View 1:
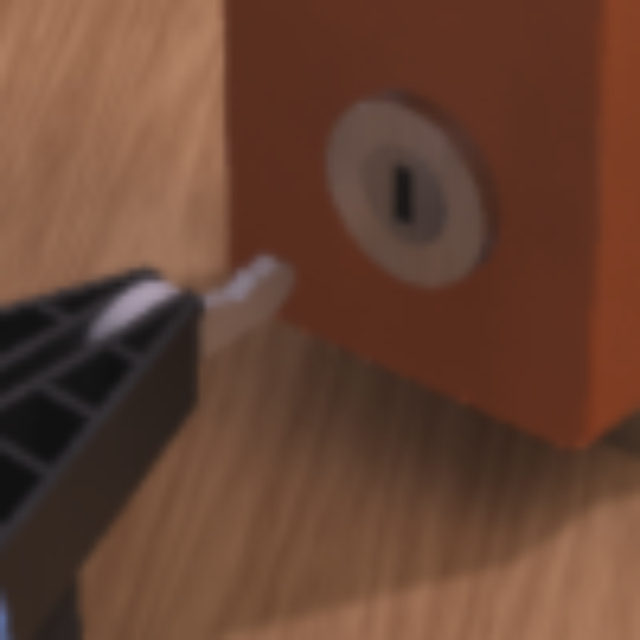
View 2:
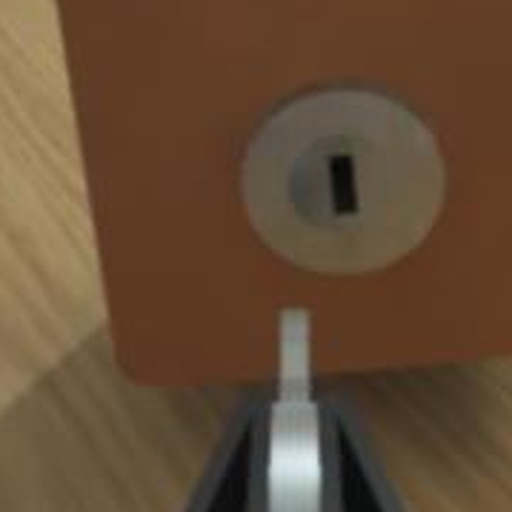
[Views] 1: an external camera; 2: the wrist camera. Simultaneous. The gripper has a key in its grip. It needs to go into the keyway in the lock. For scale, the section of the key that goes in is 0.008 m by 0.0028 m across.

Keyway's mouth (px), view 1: [404, 195]
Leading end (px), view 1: [286, 271]
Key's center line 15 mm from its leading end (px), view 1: [210, 319]
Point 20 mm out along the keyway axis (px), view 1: [306, 257]
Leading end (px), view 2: [294, 319]
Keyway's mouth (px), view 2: [343, 184]
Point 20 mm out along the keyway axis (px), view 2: [352, 284]
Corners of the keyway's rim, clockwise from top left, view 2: [327, 155], [352, 153], [358, 213], [333, 215]
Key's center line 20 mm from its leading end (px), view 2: [294, 461]
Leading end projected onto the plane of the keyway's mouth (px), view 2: [294, 238]
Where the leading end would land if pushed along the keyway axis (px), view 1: [362, 223]

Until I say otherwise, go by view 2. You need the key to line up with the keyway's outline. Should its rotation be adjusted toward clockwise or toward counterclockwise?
It should be adjusted toward counterclockwise.

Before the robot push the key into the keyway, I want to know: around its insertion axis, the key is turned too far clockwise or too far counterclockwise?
Too far clockwise

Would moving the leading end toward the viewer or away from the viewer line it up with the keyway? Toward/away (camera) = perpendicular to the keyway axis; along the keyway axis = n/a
Toward

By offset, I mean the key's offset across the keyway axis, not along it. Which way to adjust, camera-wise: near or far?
Near.
